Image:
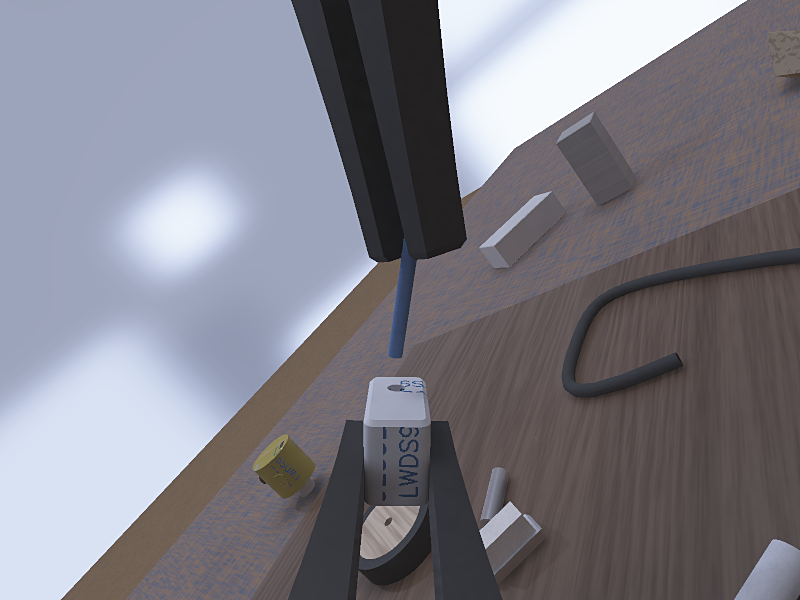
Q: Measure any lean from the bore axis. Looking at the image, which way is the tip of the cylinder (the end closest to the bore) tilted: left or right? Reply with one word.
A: left
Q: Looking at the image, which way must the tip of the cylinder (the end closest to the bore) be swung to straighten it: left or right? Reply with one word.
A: right
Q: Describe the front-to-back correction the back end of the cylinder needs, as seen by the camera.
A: Leaning away from the camera
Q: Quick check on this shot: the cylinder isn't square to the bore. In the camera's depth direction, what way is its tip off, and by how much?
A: Away from the camera, 9°
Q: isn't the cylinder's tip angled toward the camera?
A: no
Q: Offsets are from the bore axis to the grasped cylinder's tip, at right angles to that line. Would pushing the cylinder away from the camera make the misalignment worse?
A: No
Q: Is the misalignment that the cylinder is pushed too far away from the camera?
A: No
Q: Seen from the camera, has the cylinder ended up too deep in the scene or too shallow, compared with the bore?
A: Too shallow
